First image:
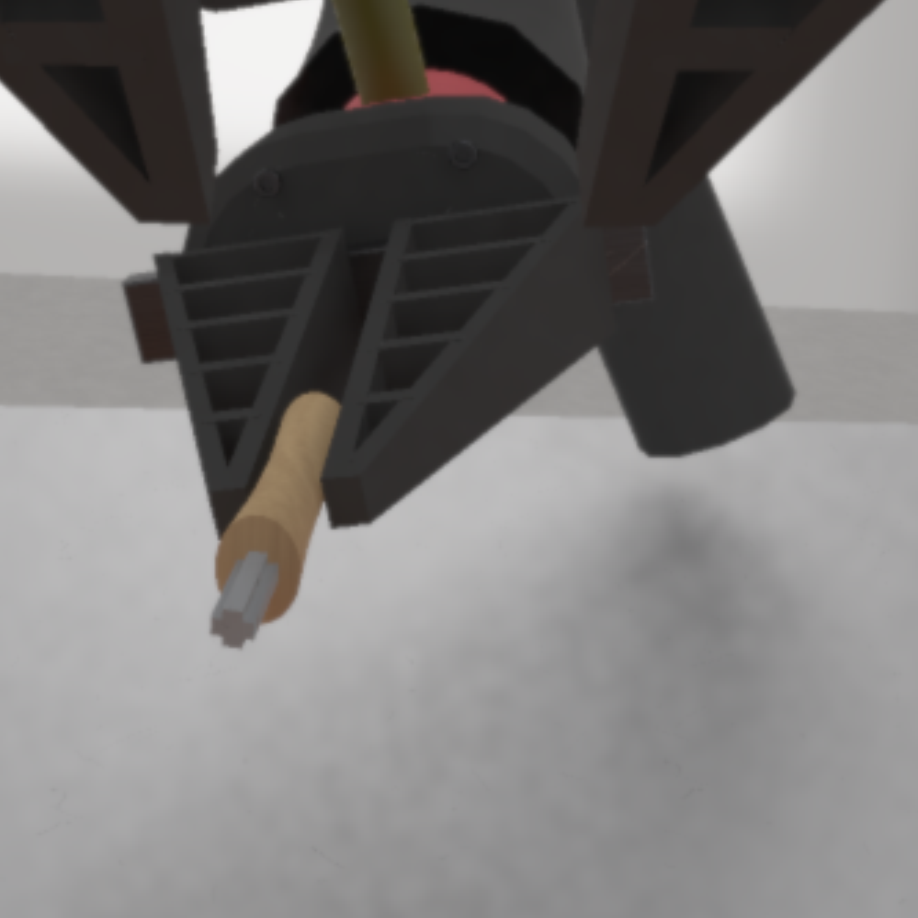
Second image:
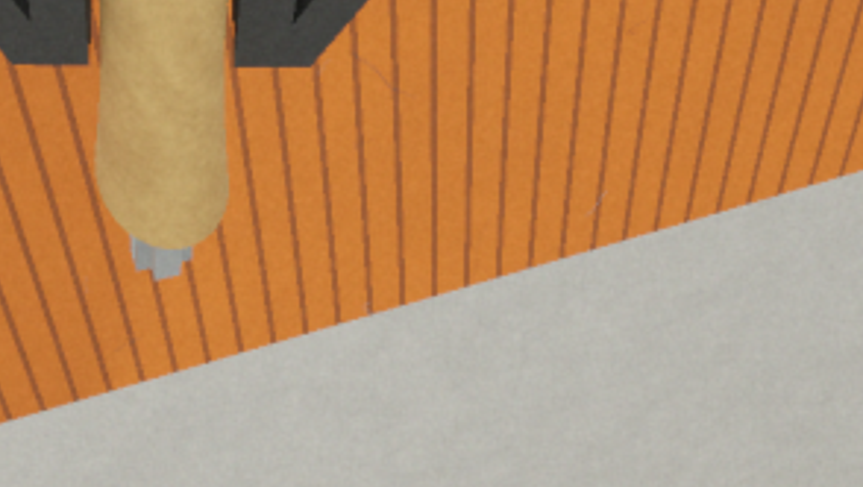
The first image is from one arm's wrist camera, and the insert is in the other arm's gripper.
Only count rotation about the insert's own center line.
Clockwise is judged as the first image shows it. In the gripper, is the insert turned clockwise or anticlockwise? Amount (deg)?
clockwise, 14°
